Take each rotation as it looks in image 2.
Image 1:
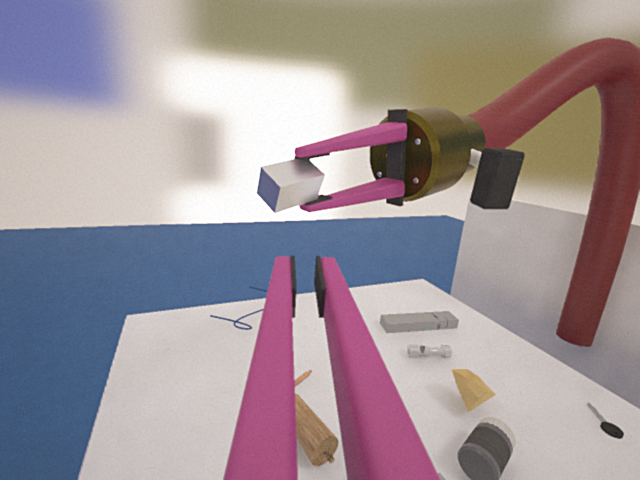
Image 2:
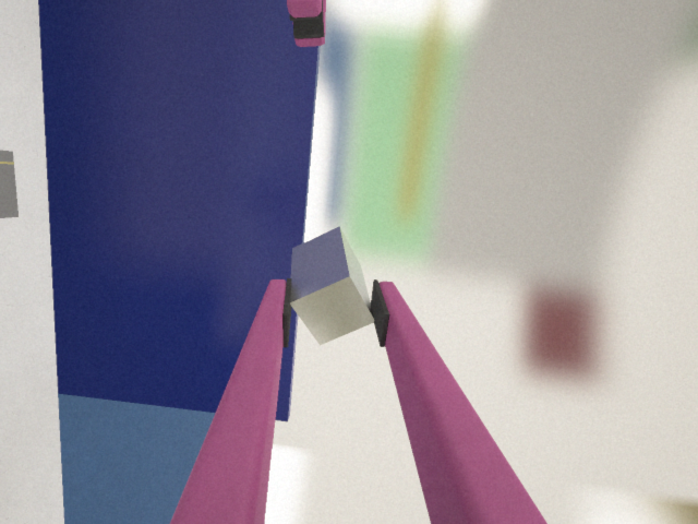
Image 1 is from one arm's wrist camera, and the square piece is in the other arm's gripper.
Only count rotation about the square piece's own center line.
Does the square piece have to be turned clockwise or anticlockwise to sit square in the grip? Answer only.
Clockwise
